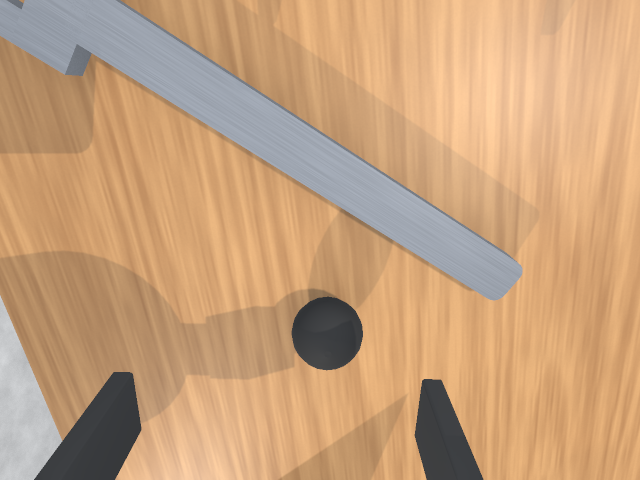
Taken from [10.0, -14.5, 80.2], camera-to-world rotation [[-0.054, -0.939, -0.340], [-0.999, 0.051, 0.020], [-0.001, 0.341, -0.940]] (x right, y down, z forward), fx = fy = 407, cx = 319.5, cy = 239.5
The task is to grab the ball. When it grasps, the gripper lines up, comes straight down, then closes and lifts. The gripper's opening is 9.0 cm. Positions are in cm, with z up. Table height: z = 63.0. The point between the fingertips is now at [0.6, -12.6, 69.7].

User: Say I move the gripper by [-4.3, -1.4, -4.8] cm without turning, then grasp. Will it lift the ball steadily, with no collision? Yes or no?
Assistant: No
